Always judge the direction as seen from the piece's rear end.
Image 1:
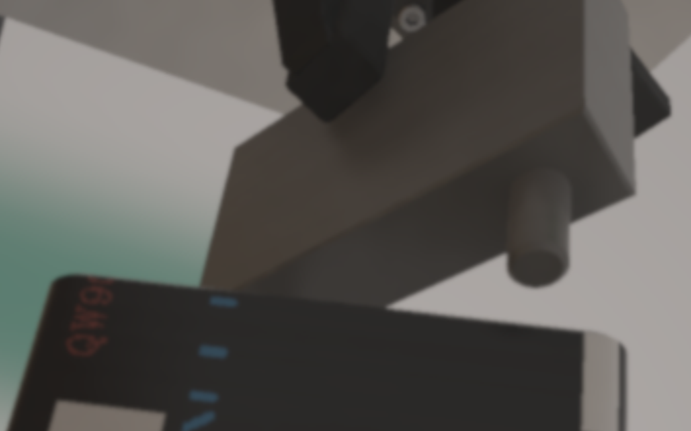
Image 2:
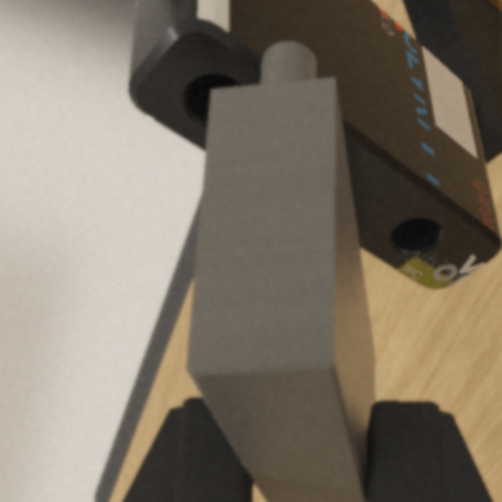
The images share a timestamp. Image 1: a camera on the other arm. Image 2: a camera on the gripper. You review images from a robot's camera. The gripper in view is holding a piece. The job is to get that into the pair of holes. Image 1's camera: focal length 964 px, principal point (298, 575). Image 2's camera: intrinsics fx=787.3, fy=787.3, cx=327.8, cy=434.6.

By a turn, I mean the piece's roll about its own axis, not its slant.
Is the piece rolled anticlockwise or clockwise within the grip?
anticlockwise

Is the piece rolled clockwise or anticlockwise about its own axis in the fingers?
anticlockwise
